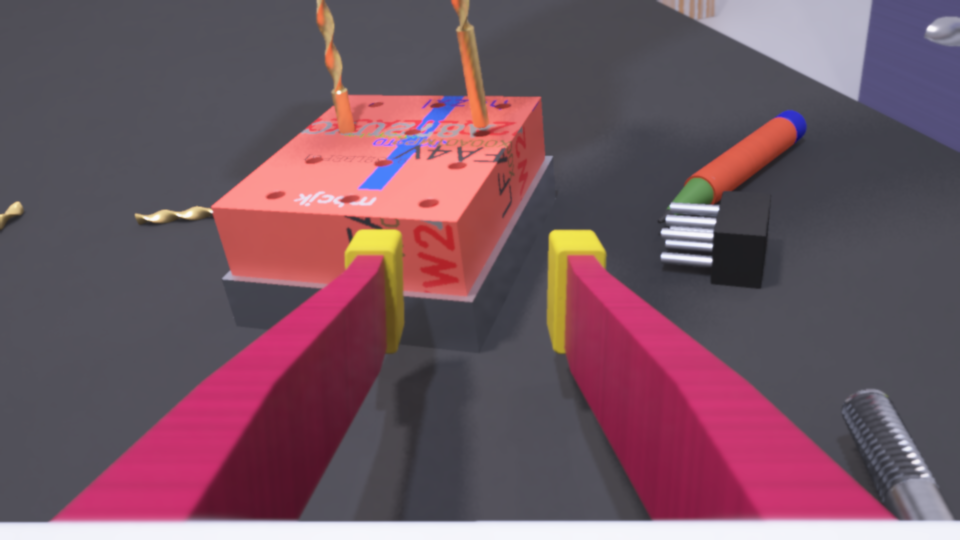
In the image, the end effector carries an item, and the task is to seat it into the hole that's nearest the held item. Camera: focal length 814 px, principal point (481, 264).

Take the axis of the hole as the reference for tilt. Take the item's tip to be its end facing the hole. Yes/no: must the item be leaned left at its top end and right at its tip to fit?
no
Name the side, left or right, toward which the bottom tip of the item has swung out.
right
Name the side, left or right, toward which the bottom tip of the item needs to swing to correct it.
left
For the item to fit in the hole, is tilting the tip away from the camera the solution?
No
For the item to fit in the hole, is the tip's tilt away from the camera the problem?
Yes
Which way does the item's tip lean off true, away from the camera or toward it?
Away
